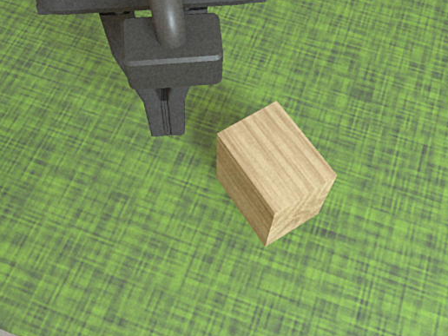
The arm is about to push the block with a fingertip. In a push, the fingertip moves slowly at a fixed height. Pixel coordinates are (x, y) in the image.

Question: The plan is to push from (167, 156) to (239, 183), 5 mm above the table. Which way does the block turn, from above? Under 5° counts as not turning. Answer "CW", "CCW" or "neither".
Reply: neither
